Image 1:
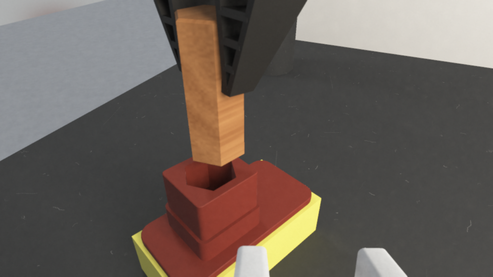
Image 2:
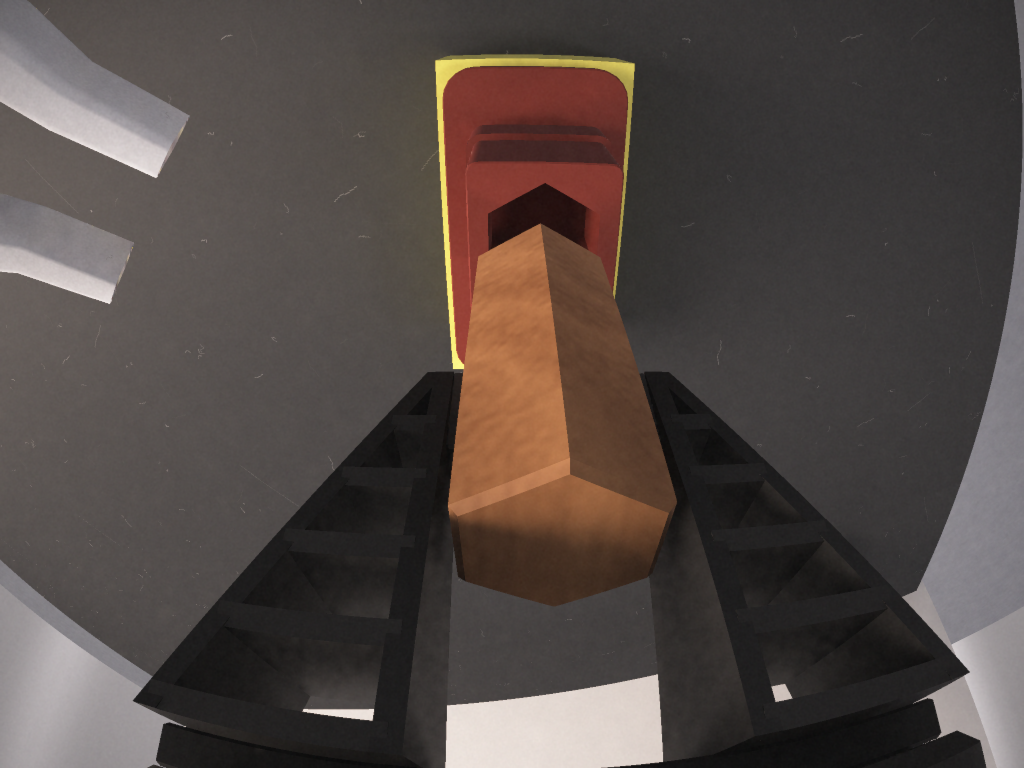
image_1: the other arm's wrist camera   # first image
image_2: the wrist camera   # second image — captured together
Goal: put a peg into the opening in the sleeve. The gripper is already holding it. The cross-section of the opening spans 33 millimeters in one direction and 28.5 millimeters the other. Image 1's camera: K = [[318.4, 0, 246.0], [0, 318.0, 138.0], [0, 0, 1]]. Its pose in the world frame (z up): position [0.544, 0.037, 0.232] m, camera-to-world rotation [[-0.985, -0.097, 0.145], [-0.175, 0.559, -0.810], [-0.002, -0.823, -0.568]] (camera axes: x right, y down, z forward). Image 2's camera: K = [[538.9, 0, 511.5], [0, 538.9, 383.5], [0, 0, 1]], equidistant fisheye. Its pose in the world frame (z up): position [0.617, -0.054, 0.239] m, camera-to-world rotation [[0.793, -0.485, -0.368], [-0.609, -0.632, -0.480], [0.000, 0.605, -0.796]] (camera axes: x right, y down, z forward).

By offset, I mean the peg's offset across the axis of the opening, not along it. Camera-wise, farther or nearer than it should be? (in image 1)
Farther
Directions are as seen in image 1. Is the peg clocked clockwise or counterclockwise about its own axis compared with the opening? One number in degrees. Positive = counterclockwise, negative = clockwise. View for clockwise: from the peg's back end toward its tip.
0
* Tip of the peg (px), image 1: (217, 150)
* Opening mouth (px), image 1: (209, 171)
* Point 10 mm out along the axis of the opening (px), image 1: (208, 158)
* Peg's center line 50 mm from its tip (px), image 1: (211, 66)
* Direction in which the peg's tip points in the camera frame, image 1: [0.00, 0.82, 0.57]
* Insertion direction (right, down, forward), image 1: [0.00, 0.82, 0.57]
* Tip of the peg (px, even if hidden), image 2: (538, 285)
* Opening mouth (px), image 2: (543, 243)
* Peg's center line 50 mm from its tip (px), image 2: (551, 424)
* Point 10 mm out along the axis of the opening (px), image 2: (545, 259)
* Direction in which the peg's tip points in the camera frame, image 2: [0.00, -0.60, 0.80]
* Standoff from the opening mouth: 14.5 mm
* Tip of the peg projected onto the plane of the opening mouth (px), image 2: (536, 260)
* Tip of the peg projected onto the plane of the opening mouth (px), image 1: (218, 169)
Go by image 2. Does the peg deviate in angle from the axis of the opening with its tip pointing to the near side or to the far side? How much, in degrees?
0°
